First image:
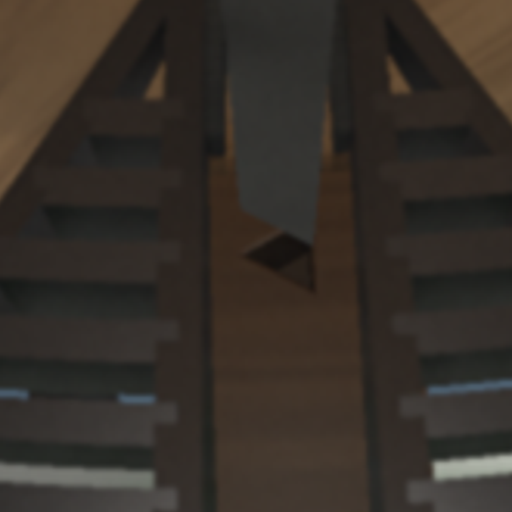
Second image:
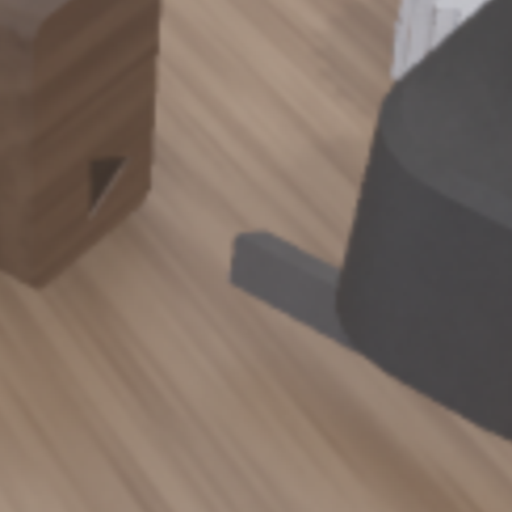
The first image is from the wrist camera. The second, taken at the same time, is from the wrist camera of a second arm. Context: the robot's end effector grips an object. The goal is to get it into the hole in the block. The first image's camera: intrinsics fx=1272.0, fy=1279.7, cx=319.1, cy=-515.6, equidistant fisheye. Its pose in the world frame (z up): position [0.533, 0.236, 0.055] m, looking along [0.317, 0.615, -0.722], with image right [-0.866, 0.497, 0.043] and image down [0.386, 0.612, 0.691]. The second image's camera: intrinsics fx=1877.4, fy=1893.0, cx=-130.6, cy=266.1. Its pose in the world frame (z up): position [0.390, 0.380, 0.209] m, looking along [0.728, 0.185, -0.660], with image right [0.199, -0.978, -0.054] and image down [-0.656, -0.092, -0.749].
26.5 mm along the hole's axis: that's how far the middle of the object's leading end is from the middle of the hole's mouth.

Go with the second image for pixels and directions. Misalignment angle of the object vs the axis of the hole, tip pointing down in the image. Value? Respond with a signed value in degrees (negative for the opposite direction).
-2
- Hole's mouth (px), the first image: (288, 252)
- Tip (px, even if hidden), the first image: (287, 209)
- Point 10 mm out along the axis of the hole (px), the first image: (288, 238)
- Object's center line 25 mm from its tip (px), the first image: (288, 149)
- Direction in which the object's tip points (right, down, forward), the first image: [-0.03, 0.75, 0.66]
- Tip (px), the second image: (240, 247)
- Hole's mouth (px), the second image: (104, 179)
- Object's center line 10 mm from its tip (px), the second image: (294, 276)
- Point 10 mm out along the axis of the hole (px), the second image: (154, 203)
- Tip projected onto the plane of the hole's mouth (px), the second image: (104, 181)
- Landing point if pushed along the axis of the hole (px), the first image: (289, 250)
